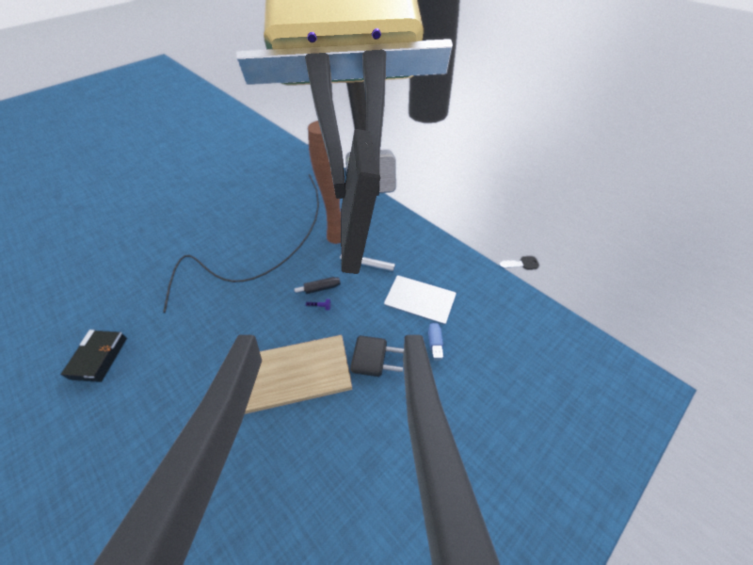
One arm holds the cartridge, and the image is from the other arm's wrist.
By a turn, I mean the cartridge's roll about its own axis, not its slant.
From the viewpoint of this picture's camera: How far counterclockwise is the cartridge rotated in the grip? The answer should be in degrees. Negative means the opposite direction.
-14
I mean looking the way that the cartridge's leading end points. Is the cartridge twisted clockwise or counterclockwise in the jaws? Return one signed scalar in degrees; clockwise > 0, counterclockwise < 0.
-14
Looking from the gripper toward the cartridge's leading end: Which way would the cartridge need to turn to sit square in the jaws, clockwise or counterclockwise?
clockwise
